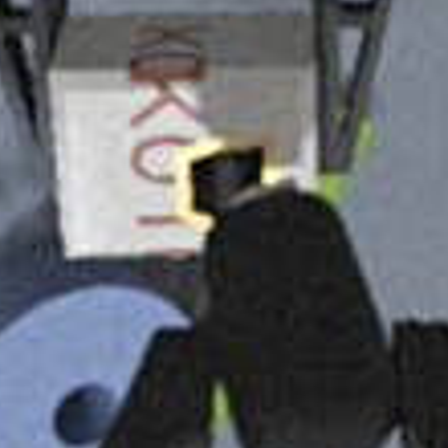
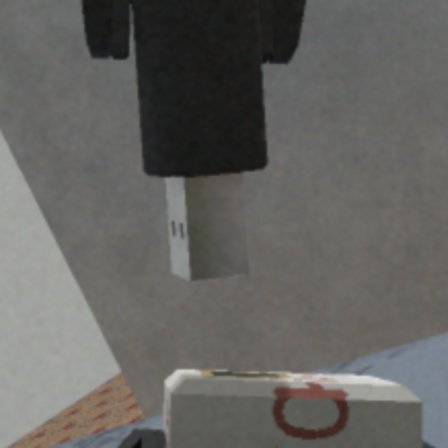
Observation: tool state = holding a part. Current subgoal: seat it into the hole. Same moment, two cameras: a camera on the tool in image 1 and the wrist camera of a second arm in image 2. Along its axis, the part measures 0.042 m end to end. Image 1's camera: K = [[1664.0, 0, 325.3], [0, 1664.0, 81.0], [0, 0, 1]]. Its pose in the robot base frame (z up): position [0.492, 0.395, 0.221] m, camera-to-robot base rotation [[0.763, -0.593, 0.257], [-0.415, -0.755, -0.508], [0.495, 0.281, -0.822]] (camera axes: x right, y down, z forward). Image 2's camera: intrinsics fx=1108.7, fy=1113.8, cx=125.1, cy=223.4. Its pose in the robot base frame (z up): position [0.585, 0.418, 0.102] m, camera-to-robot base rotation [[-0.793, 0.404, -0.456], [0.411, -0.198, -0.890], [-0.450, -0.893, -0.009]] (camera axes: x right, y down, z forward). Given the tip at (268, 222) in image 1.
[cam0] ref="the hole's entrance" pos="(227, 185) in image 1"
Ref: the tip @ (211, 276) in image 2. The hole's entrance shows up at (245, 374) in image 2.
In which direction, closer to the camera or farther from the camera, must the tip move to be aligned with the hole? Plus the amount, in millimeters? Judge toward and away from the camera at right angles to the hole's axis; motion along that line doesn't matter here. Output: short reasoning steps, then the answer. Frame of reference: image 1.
Image 1: tip at (268, 222), hole at (227, 185)
Image 2: tip at (211, 276), hole at (245, 374)
Let g be the gap along the axis, d the offset away from image 1's camera, and s the offset to the right in image 1
s ≈ 4.3 mm
In image 1 it looks 3.3 mm out along the axis: 0.47 g + 0.88 d - 0.02 s = 3.3
In image 2 it looks 11.2 mm out along the axis: 1.0 g + 0.05 d = 11.2
Solving: g = 11.3 mm, d = -2.2 mm
Answer: Farther, 2.2 mm
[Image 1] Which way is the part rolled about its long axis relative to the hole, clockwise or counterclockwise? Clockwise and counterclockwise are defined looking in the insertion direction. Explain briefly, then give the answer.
Across its tip, its midline runs from (231, 232) to (305, 212)
Matched to the hole, that would run from (230, 224) to (306, 220)
So it's rolled about 13° counterclockwise
Answer: Counterclockwise
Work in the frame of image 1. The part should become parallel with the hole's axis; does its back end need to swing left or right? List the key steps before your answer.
Tip at (268, 222)
30 mm back along its center line: (302, 352)
If it were straight, that would be at (264, 408)
The difference has a component of 34.3 px right
At about 12.68 px/mm, that's 34.3 / 12.68 = 2.7 mm
Its back end leans asin(2.7 / 30) = 5° that way, so its tip points left
Answer: Left
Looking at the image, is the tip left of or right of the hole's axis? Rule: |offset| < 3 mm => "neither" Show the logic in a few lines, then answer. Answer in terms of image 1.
Tip at (268, 222), hole at (227, 185)
Gap along the axis ≈ 11.3 mm
Pushed straight in, it lands at (269, 167)
Its miss has a component of 42.0 px right
Scale that way ≈ 9.8 px/mm
Offset = 42.0 / 9.8 = 4.3 mm
Answer: Right
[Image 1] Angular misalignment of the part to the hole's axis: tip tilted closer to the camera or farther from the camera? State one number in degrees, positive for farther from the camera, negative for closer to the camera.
10
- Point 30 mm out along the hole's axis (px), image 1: (215, 349)
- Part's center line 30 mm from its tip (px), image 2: (194, 13)
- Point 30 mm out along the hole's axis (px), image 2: (251, 120)
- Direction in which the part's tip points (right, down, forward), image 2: [0.07, 0.99, 0.08]
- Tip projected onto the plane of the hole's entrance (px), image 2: (208, 374)
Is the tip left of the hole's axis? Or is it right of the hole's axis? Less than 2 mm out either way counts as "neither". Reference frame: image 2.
Left
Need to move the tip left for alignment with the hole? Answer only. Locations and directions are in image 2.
No
